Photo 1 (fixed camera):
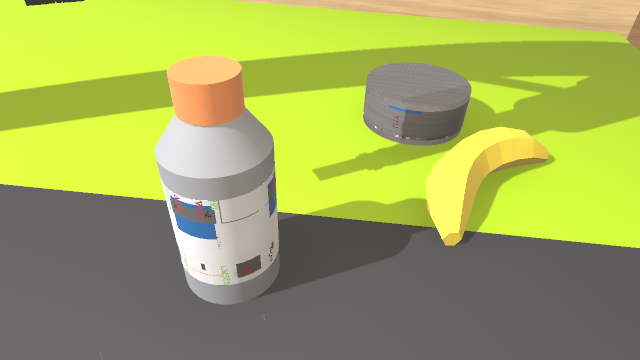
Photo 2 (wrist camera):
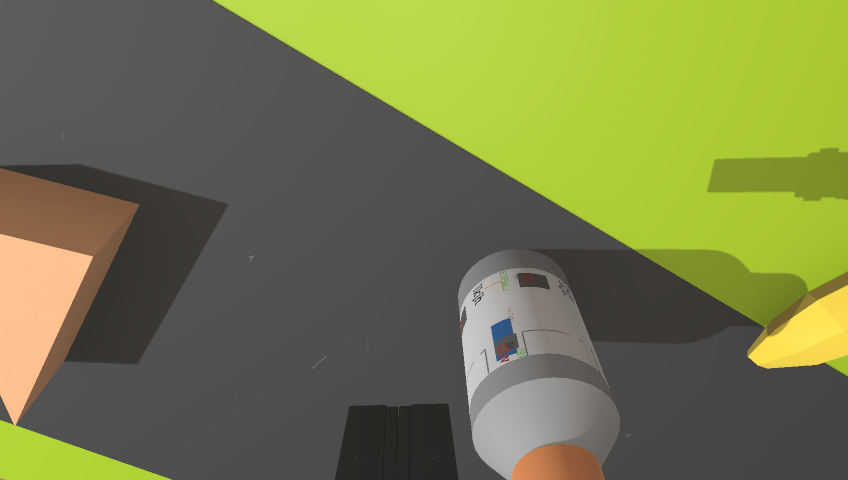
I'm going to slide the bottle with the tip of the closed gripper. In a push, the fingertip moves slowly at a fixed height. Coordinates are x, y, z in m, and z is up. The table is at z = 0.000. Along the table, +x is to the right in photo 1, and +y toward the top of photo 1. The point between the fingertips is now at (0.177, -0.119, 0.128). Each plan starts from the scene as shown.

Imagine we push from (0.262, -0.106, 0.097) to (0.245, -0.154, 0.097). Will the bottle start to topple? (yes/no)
yes

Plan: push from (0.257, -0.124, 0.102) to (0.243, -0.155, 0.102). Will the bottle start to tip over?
Yes.

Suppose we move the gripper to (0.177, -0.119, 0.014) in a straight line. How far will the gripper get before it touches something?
All the way

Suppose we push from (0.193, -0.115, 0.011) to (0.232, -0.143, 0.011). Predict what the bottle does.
It slides along, and stays upright.

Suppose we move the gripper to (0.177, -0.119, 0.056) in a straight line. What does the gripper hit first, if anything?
Nothing

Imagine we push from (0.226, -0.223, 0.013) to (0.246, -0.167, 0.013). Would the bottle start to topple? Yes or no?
No
